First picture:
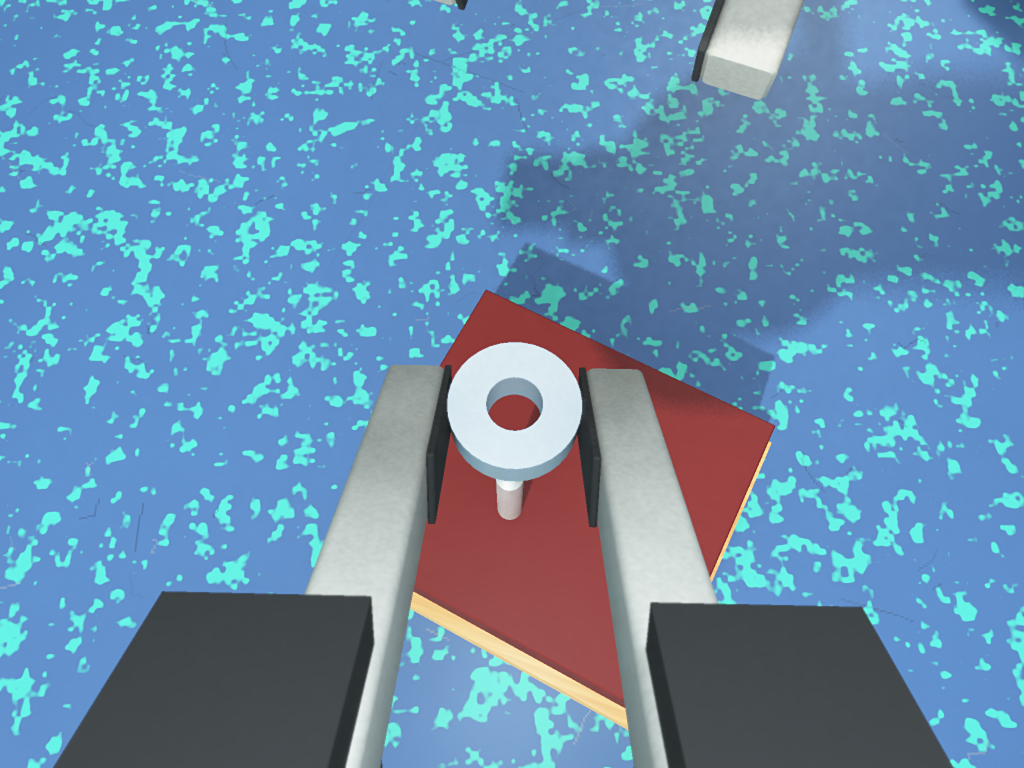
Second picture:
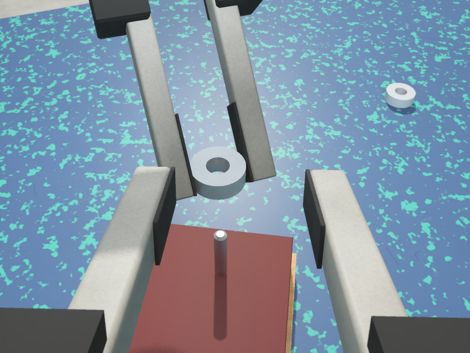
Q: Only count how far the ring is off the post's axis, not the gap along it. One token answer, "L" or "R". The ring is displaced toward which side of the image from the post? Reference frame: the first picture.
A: R
